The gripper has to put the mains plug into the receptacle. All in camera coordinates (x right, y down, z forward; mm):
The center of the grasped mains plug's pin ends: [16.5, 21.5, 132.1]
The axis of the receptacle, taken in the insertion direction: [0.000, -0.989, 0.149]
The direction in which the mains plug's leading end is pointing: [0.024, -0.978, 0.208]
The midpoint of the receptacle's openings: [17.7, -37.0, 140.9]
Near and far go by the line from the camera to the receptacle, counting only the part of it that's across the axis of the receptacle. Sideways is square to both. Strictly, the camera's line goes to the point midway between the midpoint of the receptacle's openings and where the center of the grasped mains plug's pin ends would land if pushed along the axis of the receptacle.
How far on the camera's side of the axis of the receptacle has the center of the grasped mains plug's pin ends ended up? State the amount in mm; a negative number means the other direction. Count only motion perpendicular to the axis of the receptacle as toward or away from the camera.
0.2
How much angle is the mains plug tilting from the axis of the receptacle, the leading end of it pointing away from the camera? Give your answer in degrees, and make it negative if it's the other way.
4
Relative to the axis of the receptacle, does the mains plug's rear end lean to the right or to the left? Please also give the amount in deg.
1 deg left
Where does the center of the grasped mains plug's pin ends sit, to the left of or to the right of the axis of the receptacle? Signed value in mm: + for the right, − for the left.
-1.2
